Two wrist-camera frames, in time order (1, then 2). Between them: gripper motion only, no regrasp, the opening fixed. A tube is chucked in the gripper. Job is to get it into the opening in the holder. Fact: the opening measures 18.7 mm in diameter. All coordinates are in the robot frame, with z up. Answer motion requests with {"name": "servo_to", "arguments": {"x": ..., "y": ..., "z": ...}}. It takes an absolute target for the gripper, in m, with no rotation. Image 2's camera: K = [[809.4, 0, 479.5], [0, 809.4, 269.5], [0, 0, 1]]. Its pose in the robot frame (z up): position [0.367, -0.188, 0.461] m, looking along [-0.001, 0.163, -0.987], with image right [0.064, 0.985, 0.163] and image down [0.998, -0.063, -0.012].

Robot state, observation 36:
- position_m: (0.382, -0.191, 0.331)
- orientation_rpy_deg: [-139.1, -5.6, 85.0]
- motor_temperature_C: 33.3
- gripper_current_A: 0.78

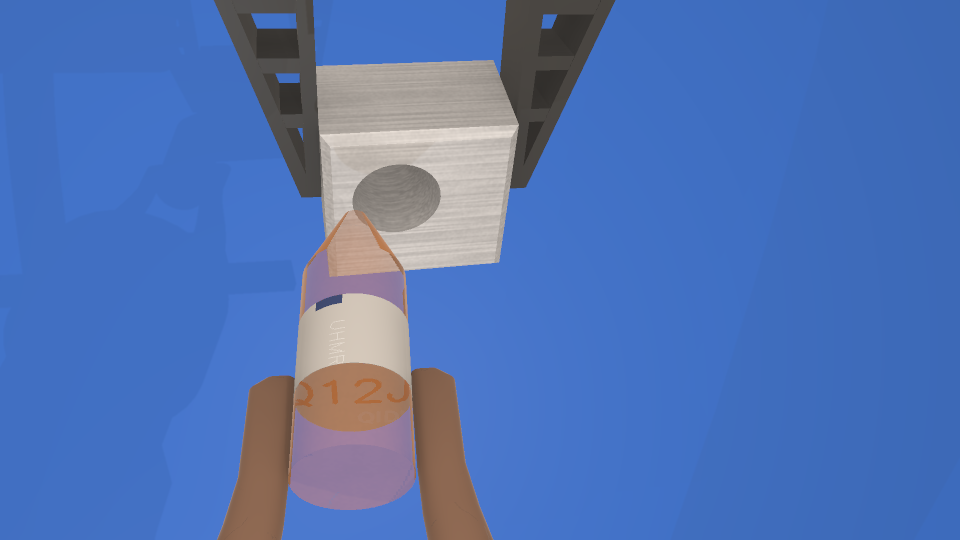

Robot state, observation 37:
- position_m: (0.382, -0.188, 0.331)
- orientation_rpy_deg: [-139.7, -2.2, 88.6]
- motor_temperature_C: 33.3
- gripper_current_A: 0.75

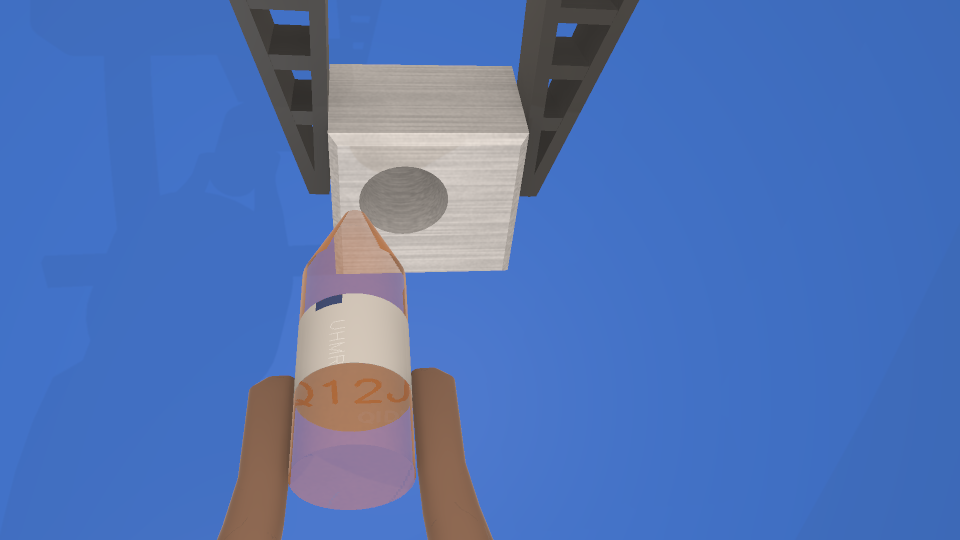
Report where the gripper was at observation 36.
(0.382, -0.191, 0.331)
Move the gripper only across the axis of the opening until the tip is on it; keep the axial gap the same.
{"name": "servo_to", "arguments": {"x": 0.389, "y": -0.178, "z": 0.324}}
